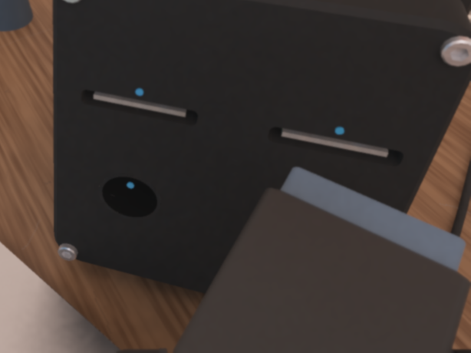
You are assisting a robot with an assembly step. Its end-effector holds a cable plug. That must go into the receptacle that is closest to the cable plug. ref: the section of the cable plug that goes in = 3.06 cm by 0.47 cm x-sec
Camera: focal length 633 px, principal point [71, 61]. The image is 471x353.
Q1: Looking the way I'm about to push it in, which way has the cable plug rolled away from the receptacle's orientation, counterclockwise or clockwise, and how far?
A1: Counterclockwise, 2°.

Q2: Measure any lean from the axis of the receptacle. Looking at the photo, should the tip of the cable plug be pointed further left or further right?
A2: It should be pointed further left.

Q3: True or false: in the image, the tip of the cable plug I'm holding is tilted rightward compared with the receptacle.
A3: True

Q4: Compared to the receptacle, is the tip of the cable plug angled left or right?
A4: Right.

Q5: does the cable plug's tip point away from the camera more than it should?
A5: no

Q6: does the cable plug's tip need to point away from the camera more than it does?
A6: yes

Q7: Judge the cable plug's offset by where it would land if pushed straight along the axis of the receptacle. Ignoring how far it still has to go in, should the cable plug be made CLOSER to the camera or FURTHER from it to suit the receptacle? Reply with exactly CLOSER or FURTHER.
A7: FURTHER

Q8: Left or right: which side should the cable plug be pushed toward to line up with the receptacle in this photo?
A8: left

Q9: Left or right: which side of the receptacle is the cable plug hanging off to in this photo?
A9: right
